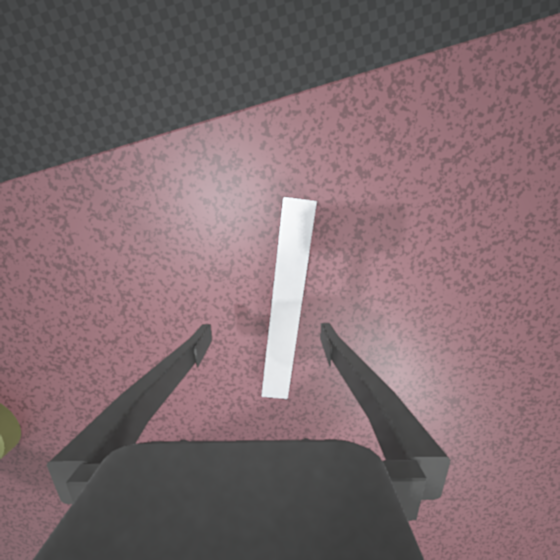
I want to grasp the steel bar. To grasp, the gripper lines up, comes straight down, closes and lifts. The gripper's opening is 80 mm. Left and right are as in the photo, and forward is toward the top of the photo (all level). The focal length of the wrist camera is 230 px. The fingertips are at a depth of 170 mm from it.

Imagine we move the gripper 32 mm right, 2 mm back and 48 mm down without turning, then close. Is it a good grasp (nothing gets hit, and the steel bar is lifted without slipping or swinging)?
Yes
